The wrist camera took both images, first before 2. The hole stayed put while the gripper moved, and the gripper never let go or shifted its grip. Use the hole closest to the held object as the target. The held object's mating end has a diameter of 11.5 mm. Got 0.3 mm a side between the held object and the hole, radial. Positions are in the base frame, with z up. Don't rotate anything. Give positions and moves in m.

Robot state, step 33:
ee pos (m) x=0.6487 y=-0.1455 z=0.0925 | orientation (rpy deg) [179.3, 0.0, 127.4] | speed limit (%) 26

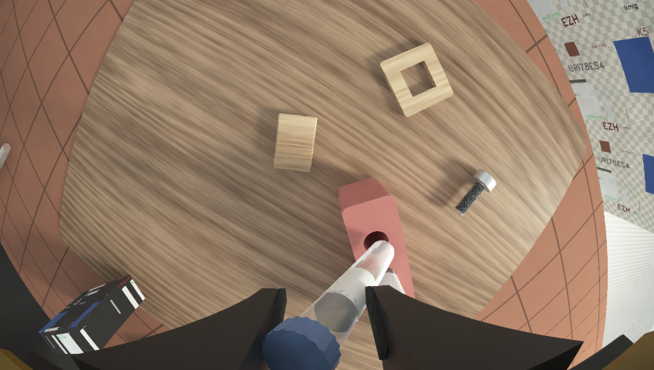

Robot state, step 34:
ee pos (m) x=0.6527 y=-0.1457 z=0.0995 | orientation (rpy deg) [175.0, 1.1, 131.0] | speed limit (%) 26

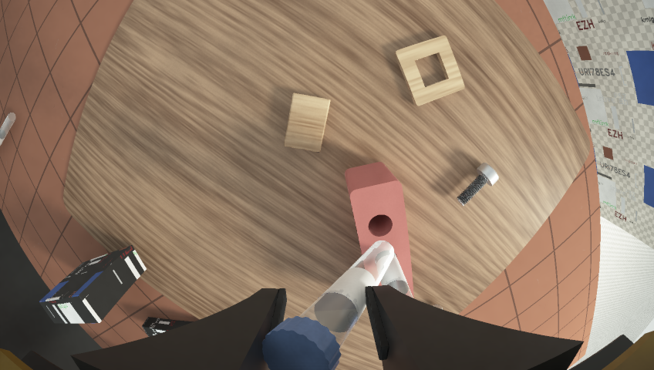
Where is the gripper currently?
x=0.6527 y=-0.1457 z=0.0995
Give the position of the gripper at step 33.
x=0.6487 y=-0.1455 z=0.0925
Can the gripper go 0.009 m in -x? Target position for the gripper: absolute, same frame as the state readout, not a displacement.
x=0.6437 y=-0.1457 z=0.0995
